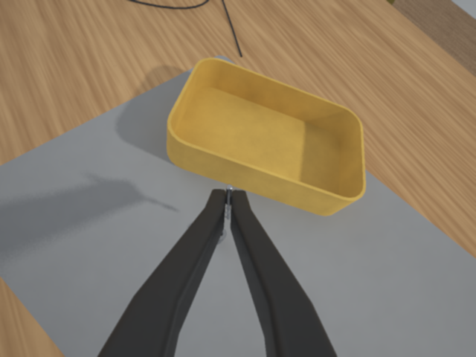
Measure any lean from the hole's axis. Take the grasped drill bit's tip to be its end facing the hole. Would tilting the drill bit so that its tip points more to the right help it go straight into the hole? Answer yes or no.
no

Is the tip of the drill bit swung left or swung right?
It's swung right.

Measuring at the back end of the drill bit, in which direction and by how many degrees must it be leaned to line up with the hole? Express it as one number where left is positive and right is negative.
-11.7°

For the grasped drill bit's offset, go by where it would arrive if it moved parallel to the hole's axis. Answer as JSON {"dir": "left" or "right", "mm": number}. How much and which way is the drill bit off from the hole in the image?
{"dir": "right", "mm": 2}

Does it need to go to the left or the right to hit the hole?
left

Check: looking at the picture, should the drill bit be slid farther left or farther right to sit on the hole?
Farther left

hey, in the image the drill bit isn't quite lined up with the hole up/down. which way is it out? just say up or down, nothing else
up

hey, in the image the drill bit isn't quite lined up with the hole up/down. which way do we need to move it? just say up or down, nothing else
down
